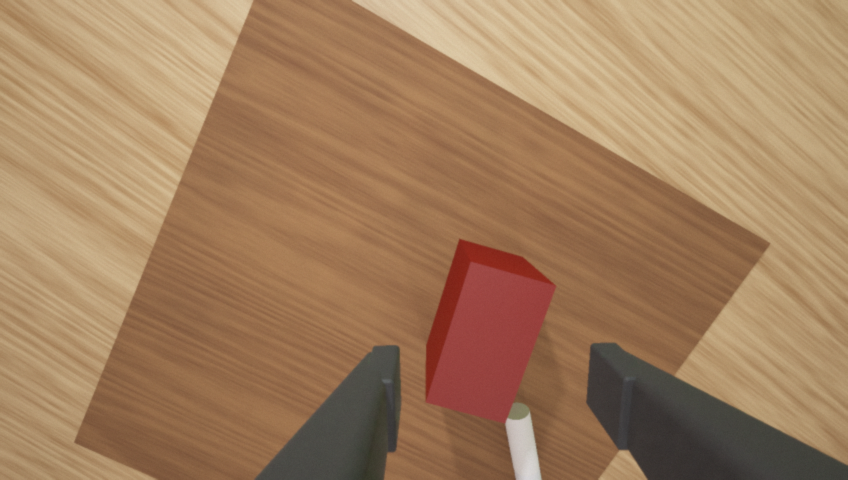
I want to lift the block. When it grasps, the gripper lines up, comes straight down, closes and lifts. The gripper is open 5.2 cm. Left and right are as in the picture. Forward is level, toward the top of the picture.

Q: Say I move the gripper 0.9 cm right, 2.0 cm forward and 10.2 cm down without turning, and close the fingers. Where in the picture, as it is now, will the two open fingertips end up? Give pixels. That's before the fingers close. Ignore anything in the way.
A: (429, 239) and (524, 238)

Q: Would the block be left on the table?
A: Yes

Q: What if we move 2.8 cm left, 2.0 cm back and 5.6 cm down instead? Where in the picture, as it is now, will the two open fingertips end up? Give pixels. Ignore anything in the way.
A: (347, 348) and (465, 347)

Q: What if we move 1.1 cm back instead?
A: (401, 410) and (584, 408)
